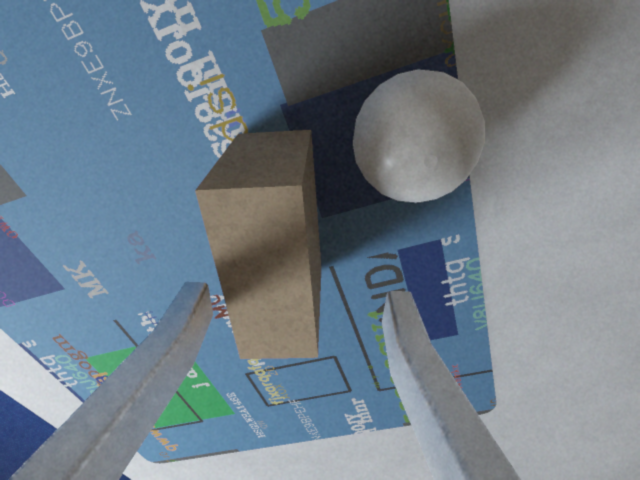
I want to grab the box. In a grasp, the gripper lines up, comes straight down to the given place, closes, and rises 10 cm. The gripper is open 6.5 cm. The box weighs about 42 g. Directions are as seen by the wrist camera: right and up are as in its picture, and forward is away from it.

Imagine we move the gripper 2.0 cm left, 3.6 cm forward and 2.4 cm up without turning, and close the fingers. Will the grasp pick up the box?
Yes.

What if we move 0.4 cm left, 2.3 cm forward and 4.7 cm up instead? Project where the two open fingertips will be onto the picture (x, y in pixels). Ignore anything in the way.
(217, 184) and (365, 190)

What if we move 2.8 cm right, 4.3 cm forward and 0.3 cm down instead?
(294, 292) and (426, 298)

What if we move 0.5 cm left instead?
(196, 300) and (369, 308)

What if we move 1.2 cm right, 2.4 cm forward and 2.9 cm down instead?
(254, 356) and (401, 363)
